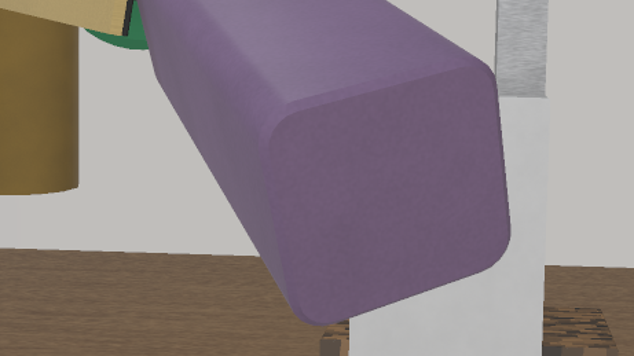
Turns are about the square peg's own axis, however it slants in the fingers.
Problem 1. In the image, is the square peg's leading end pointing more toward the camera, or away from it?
Toward

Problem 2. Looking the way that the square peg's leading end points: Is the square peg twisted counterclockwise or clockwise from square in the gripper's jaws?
Clockwise
